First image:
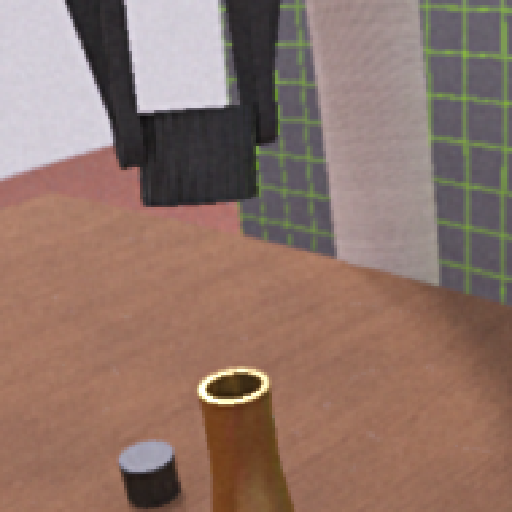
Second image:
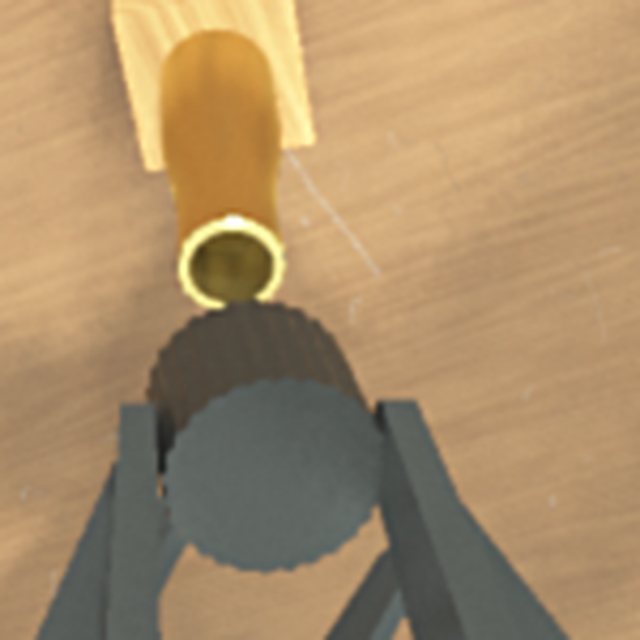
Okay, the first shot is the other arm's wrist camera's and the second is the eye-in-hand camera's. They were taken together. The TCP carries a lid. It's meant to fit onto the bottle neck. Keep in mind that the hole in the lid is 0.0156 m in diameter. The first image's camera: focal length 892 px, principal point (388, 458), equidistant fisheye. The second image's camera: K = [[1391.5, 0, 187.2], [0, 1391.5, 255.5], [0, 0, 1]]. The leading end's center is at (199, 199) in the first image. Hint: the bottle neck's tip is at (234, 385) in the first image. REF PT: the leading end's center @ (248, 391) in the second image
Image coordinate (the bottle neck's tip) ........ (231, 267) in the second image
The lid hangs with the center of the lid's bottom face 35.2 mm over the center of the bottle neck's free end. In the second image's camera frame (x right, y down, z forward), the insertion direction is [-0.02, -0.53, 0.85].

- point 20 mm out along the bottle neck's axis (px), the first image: (221, 288)
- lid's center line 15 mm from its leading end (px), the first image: (195, 118)
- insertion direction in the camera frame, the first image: [0.04, 0.84, 0.54]
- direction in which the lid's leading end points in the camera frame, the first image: [0.02, 0.92, 0.38]
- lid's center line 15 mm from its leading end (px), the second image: (273, 468)
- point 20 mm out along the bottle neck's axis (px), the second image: (239, 360)
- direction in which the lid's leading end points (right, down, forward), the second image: [-0.12, -0.40, 0.91]
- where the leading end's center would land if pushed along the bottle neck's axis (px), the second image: (232, 219)
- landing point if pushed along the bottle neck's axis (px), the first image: (222, 371)
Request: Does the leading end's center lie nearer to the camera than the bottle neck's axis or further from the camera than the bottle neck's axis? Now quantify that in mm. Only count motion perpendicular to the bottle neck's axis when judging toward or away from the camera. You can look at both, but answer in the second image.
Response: nearer, 7.2 mm
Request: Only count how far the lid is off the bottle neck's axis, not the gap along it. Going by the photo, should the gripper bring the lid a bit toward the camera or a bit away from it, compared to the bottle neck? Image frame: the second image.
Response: A bit away from the camera, 7.2 mm.
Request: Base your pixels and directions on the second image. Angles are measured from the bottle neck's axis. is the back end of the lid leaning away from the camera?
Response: no
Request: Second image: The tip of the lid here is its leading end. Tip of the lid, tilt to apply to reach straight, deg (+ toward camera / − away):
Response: 8°
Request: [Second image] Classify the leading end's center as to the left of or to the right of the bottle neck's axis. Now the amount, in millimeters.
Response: right, 0.7 mm
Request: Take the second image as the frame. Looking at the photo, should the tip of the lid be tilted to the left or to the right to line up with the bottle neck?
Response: To the right.
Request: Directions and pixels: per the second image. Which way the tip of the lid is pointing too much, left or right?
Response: It points too much to the left.
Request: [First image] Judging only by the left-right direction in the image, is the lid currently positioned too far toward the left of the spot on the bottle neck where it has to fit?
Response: Yes
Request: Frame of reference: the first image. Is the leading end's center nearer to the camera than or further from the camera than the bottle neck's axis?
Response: further
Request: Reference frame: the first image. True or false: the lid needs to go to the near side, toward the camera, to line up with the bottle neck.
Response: True
